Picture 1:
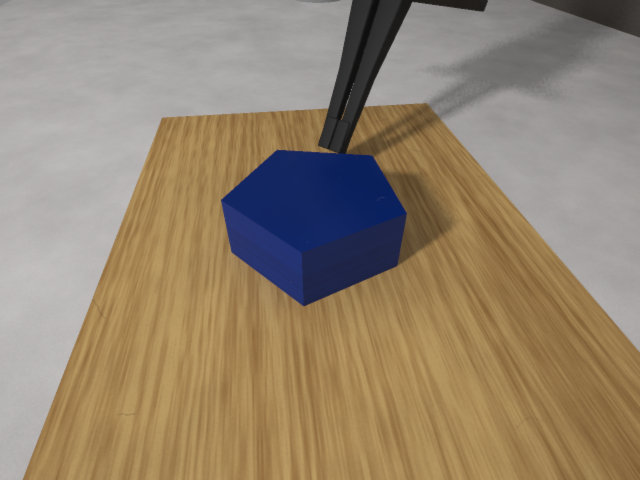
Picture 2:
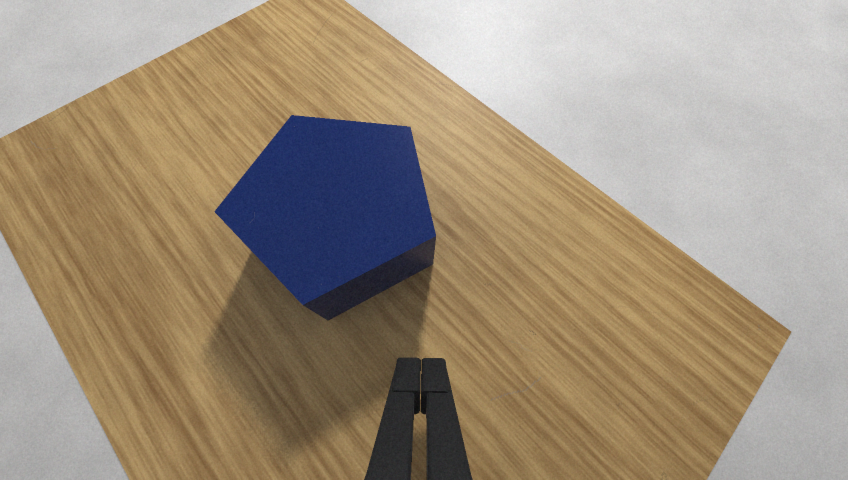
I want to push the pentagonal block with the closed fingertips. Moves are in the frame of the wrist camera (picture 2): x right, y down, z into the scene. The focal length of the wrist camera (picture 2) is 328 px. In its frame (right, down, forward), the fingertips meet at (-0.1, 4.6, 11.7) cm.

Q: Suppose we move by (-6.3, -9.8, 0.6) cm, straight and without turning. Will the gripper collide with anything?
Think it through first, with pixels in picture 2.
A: Path of the gripper's tip: (421, 368) to (254, 100)
Height above the table: 1.4 cm to 4.7 cm
After 3.1 cm, a finger hits the pentagonal block at (352, 284).
Answer: Yes.

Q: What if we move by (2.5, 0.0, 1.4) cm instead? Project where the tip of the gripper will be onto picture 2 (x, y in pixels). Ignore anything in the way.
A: (482, 354)

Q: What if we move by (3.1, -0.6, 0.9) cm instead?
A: (502, 343)

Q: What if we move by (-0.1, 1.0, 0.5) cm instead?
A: (417, 388)
